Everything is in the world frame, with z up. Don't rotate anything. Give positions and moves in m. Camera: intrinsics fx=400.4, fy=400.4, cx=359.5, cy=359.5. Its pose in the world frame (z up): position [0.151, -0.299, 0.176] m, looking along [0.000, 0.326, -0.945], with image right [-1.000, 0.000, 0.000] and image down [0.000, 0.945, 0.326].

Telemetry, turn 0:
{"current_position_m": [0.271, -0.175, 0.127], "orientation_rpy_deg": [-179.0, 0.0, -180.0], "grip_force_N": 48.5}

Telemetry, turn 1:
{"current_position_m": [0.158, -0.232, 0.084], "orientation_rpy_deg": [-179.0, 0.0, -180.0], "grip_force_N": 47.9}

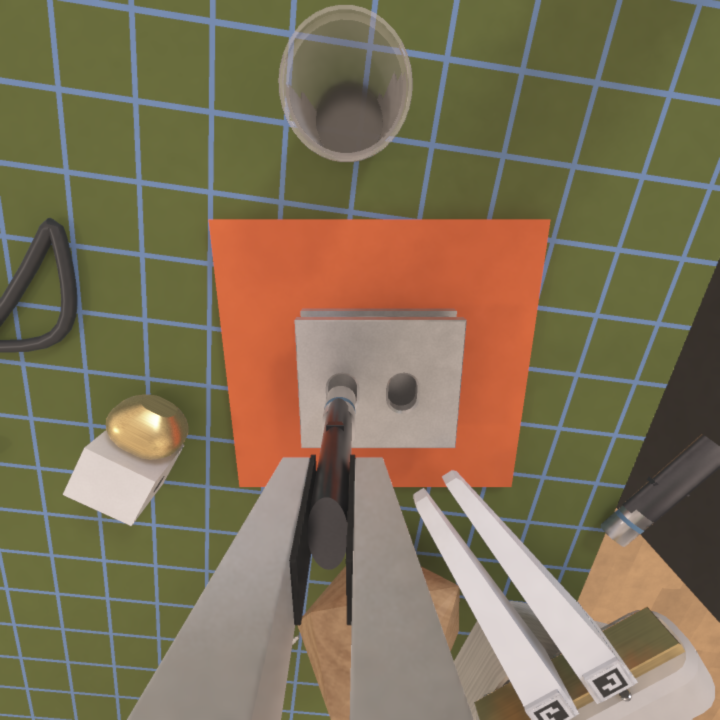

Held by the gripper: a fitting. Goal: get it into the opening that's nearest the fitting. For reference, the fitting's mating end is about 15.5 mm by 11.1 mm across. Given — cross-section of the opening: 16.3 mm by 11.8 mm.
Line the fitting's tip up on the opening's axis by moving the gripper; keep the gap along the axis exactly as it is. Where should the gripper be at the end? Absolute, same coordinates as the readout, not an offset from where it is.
[0.158, -0.232, 0.084]
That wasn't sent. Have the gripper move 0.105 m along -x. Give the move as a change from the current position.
[-0.105, 0.000, 0.000]
